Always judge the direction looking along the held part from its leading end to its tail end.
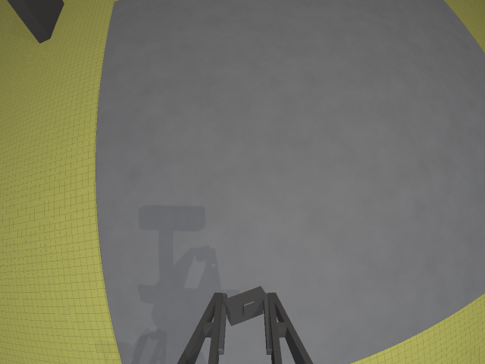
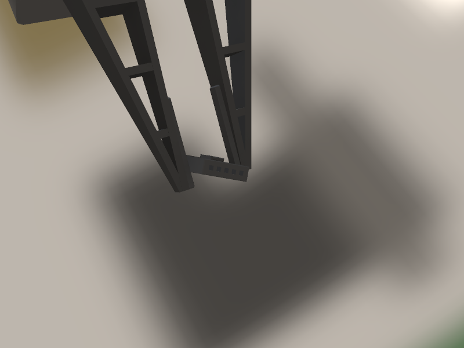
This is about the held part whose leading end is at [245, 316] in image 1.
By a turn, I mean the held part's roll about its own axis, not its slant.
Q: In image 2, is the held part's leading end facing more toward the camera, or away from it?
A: Toward

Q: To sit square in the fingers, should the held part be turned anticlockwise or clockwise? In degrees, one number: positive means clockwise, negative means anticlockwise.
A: -25
